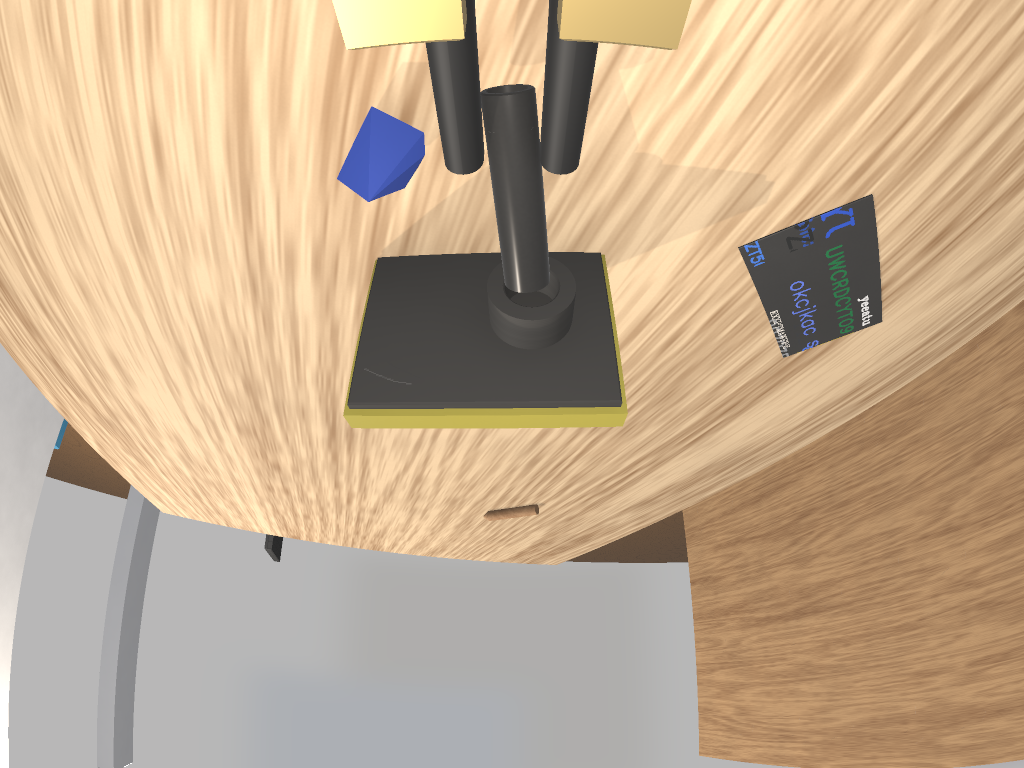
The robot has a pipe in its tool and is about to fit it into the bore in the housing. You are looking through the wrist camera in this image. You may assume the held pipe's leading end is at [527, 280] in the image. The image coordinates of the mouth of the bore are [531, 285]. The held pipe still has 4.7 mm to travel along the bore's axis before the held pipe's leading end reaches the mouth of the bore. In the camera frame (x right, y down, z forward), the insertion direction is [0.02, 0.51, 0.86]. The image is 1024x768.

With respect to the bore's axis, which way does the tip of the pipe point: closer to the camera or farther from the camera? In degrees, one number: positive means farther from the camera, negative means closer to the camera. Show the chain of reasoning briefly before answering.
If it were straight, the pipe would be seen about 42° from end-on
It's seen about 58° from end-on
Its rear end leans 58 - 42 = 16° farther from the camera, so its tip points closer to the camera
Final answer: -16
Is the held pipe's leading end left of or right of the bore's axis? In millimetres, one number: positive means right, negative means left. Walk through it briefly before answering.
Tip at [527, 280], bore at [531, 285]
Gap along the axis ≈ 4.7 mm
Pushed straight in, it lands at [527, 291]
Its miss has a component of 4.2 px left
Scale that way ≈ 3.66 px/mm
Offset = 4.2 / 3.66 = 1.1 mm
Final answer: -1.1
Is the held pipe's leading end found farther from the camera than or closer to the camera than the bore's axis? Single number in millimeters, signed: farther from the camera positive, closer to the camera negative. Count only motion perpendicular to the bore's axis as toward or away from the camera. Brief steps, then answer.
Tip at [527, 280], bore at [531, 285]
Gap along the axis ≈ 4.7 mm
Pushed straight in, it lands at [527, 291]
Its miss has a component of 6.6 px closer to the camera
Scale that way ≈ 2.72 px/mm
Offset = 6.6 / 2.72 = 2.4 mm
Final answer: -2.4
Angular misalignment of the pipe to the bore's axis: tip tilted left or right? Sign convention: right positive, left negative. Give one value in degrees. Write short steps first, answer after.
Tip at [527, 280]
50 mm back along its center line: [507, 91]
If it were straight, that would be at [527, 111]
The difference has a component of 21.6 px left
At about 4.88 px/mm, that's 21.6 / 4.88 = 4.4 mm
Its rear end leans asin(4.4 / 50) = 5° that way, so its tip points right
Final answer: 5
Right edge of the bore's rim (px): [558, 285]
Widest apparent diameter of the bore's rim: 54 px
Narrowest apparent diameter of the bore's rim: 40 px
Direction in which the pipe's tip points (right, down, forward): [0.10, 0.72, 0.69]
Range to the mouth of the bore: 13.7 cm
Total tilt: 16°
